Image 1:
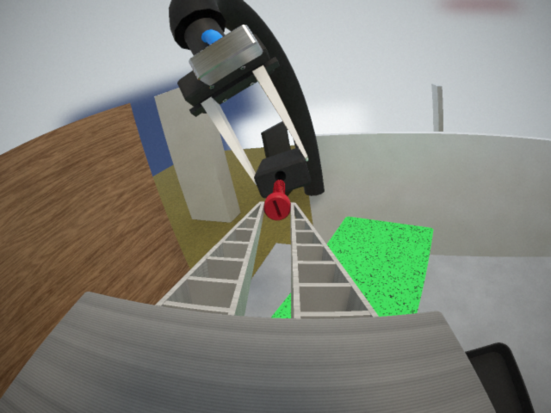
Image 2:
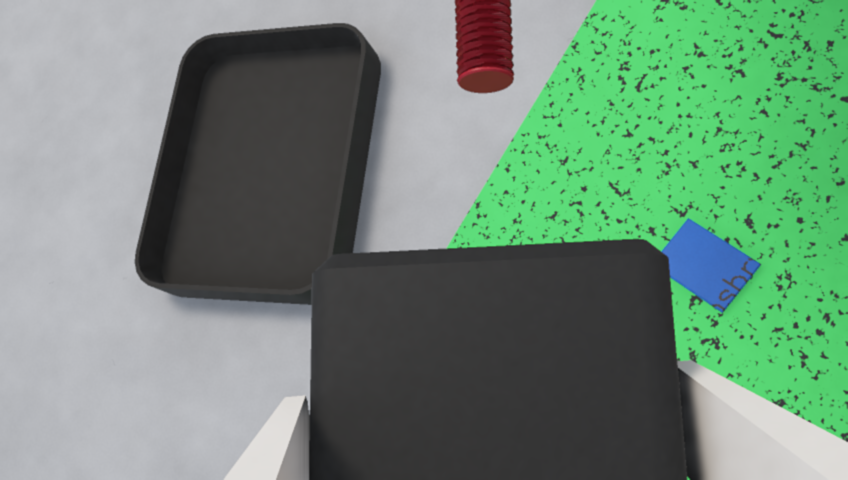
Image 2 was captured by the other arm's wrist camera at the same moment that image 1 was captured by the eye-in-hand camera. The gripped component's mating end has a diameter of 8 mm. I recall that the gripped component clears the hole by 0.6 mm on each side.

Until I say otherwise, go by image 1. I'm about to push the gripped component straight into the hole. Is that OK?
Yes. It's lined up and straight, so push it straight in.
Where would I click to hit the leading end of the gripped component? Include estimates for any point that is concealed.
x=279, y=185
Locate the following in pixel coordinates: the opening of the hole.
x=280, y=176
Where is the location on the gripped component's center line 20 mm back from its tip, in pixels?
x=278, y=193
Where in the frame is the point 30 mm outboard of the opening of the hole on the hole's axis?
x=279, y=187
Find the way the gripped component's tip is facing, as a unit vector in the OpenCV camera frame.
[0.04, -0.36, 0.93]
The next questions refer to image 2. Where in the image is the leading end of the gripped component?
x=485, y=82
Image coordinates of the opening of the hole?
x=491, y=255
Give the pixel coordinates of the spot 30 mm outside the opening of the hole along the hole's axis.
x=484, y=42
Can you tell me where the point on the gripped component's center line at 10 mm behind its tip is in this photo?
x=483, y=15
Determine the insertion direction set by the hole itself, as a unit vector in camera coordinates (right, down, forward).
[0.01, 0.98, -0.21]
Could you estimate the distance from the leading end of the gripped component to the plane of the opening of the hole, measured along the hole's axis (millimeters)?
24.1 mm
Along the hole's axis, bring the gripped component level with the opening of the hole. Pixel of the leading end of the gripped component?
x=491, y=255
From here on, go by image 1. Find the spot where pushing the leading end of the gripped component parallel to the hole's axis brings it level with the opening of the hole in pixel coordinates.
x=280, y=176
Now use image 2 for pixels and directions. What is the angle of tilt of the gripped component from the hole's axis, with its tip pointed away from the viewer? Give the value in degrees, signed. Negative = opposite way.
0.0
